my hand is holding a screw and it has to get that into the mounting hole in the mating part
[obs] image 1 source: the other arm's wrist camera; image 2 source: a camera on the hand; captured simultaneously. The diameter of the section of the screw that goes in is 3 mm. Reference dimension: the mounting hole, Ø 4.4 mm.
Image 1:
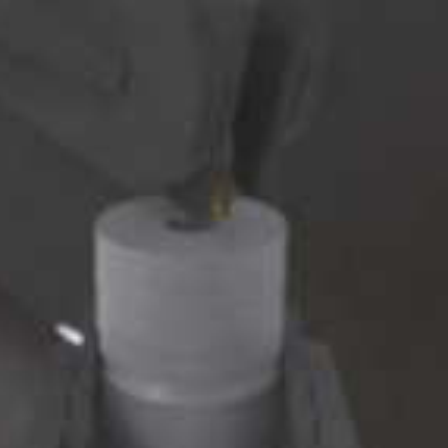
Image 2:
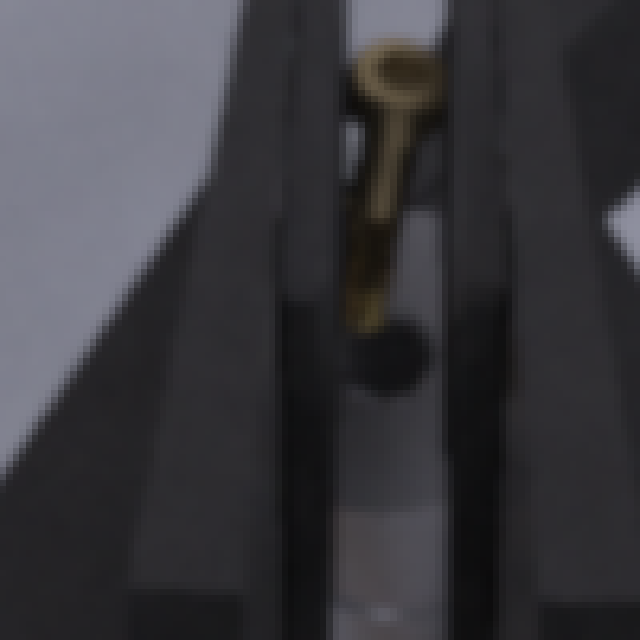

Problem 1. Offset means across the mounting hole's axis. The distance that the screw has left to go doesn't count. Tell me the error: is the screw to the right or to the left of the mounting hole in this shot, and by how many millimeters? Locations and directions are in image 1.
To the right, 2.2 millimeters
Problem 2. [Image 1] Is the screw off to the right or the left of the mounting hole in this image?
The right
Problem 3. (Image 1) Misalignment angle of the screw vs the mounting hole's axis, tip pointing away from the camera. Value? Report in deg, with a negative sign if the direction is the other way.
15
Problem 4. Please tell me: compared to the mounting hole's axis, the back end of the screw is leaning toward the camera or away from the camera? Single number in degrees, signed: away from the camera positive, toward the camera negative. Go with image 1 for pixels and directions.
-15
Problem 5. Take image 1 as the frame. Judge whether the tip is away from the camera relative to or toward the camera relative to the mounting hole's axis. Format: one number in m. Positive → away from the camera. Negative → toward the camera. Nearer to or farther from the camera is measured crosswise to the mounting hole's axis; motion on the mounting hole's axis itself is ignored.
-0.0005
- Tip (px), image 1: (217, 212)
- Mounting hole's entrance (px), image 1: (191, 222)
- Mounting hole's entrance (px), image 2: (385, 354)
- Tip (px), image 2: (357, 309)
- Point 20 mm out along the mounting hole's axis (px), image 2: (347, 136)
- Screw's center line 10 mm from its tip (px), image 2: (381, 179)
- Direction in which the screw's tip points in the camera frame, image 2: [-0.10, 0.77, 0.63]
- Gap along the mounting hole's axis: 0.0011 m
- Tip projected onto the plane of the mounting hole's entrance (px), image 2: (359, 320)
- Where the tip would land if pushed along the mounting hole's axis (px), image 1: (217, 224)
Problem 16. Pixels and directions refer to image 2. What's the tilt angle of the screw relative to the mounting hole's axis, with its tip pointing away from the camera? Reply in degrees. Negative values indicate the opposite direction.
-7
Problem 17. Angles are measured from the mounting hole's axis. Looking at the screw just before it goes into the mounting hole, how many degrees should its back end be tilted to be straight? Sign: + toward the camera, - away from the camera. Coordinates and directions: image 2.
+7°
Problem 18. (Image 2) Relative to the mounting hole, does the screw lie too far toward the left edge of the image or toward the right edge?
It lies too far toward the left edge.
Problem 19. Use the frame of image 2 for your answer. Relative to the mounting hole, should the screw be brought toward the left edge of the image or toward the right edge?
It should be brought toward the right edge.
